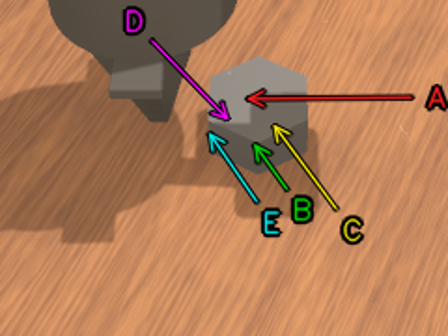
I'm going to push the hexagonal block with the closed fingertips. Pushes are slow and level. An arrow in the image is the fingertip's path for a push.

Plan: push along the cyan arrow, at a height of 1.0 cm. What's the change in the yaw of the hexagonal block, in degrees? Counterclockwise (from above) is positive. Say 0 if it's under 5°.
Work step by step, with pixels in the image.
The push goes from (256, 201) to (210, 134).
In the image, it goes mostly up.
The center of mass is at (258, 114).
The push's line passes left of the center of mass.
Pushing up, left of the center of mass, turns it clockwise.
Answer: -21
